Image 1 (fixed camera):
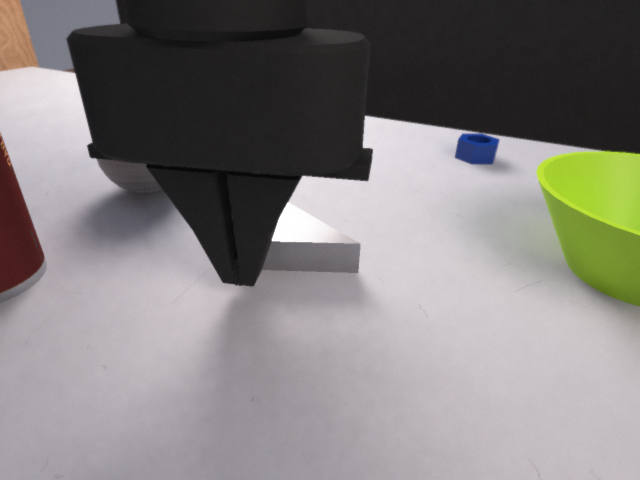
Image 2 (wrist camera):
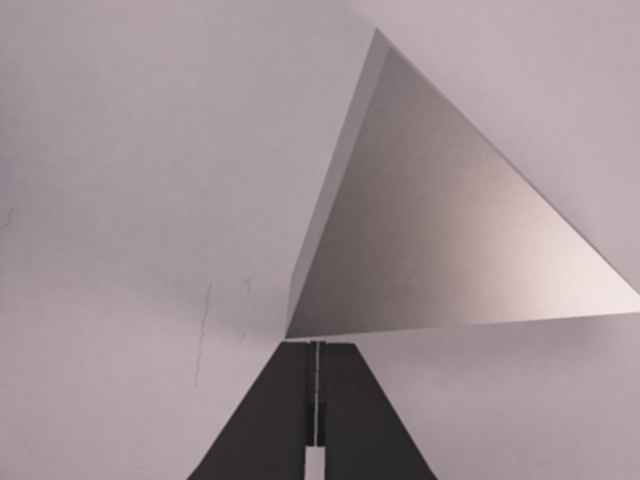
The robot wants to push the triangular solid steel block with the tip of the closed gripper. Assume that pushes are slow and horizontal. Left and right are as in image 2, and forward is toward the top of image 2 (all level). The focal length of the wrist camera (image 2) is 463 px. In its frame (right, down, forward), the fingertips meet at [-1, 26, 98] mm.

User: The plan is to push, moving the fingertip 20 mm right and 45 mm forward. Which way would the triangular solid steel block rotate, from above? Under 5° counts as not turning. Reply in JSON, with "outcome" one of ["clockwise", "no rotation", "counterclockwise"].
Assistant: {"outcome": "clockwise"}

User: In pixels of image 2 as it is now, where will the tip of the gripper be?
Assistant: [440, 160]

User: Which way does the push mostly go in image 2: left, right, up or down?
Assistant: up
